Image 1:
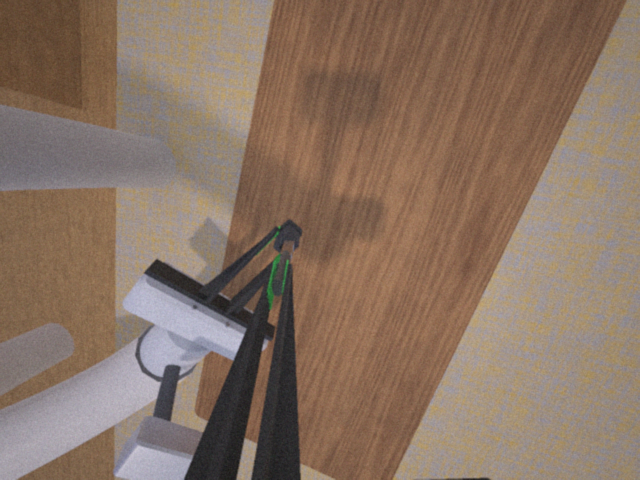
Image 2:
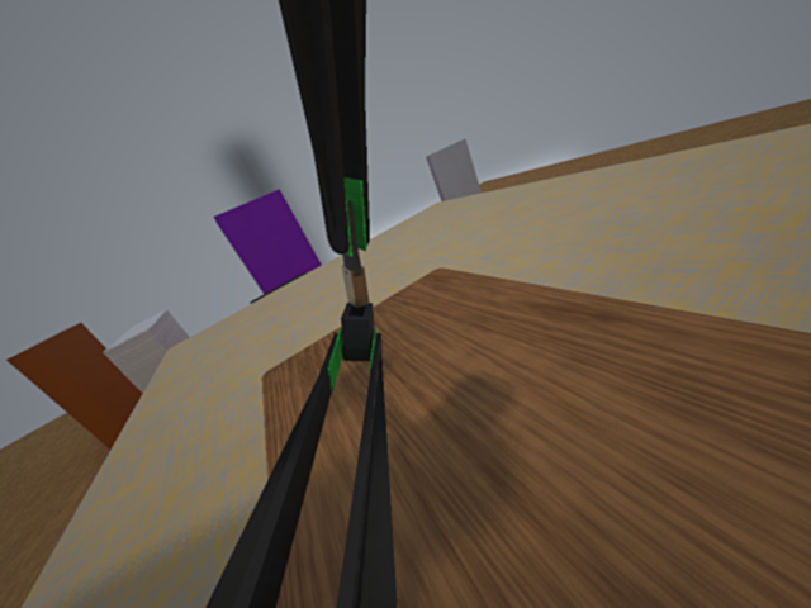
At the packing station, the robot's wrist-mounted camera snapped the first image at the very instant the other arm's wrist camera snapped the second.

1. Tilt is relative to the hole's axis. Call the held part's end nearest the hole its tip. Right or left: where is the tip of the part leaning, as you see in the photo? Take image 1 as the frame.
right
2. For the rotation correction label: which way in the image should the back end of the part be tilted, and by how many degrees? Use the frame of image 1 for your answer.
Right, 3°
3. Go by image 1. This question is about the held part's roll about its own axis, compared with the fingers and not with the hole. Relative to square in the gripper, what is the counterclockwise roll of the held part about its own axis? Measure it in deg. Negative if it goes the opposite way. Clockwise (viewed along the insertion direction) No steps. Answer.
-9
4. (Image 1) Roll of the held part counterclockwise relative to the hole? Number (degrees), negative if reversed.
38
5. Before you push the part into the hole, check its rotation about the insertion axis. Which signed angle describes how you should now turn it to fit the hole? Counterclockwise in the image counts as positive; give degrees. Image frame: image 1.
-38°
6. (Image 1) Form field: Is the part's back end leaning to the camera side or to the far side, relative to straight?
The back end leans 2° to the camera side.
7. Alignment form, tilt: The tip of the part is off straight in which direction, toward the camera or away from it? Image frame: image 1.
The tip is off straight by 2° away from the camera.
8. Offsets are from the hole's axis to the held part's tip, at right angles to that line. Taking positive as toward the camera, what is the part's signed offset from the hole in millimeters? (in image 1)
+2.9 mm
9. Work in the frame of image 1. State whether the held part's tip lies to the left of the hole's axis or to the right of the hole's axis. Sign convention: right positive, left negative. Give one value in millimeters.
2.2
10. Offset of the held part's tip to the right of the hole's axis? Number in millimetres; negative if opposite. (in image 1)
2.2
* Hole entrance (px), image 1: [285, 246]
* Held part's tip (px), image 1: [289, 245]
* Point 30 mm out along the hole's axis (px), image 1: [281, 272]
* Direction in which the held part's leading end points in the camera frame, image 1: [0.03, -0.48, 0.88]
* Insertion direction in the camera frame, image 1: [-0.02, -0.52, 0.85]
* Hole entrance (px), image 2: [357, 310]
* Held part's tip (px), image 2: [358, 302]
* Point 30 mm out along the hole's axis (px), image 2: [351, 251]
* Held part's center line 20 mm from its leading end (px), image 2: [352, 264]
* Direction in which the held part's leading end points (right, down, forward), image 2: [0.06, 0.85, 0.52]
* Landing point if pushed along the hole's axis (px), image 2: [359, 306]
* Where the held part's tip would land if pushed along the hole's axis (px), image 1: [289, 243]
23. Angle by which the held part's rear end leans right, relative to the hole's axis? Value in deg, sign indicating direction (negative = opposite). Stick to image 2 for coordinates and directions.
-4
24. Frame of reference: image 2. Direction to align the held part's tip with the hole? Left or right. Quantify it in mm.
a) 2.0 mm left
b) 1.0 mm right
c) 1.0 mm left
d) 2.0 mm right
c
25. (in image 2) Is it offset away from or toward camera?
Away
